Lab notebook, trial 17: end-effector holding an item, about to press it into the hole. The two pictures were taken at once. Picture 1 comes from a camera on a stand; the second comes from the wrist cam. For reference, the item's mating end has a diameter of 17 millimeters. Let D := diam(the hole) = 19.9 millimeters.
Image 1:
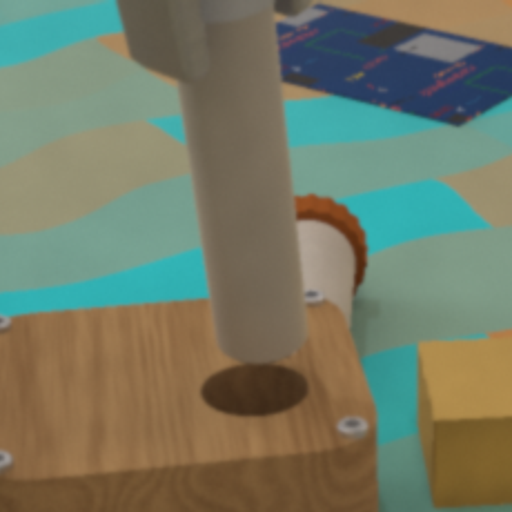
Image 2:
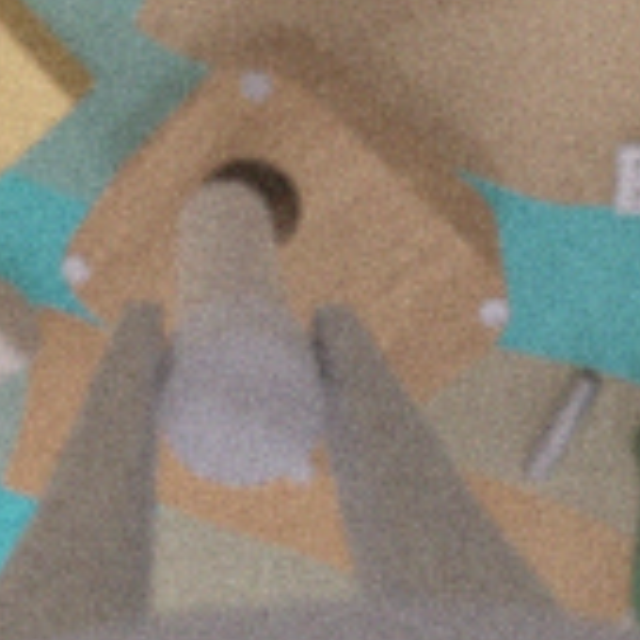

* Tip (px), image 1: x=262, y=338
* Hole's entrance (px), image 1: x=254, y=389
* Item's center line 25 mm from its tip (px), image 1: x=247, y=224
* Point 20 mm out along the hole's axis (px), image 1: x=249, y=291
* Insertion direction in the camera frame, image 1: [-0.01, 0.83, 0.56]
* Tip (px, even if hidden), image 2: x=224, y=225
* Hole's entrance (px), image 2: x=248, y=208
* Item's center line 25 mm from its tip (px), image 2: x=228, y=267
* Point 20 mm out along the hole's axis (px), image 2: x=234, y=245
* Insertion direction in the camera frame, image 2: [0.19, -0.41, 0.89]
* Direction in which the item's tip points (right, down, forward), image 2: [0.03, -0.35, 0.94]
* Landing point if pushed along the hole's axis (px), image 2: x=231, y=209
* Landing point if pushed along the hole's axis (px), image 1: x=265, y=381

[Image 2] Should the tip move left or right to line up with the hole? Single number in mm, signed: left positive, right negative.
-3.0

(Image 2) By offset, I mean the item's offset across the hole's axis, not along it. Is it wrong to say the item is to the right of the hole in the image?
Yes

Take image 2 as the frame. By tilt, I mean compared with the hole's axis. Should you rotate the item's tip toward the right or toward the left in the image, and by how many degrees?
Toward the right, 8°

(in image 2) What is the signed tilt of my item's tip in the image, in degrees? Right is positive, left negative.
-8°

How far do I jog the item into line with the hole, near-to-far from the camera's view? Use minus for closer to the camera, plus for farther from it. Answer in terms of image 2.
-1.5 mm

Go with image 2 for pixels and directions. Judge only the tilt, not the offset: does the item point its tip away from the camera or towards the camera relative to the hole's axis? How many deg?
7° away

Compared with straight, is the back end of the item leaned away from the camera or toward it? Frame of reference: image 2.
Toward the camera
